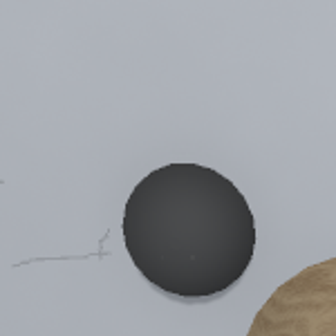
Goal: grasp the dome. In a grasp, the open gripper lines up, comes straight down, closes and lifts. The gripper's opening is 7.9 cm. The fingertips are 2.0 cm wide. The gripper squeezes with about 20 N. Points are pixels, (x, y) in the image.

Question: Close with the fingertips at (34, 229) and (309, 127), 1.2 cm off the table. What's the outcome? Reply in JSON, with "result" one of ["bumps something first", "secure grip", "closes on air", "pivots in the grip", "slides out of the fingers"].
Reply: {"result": "slides out of the fingers"}
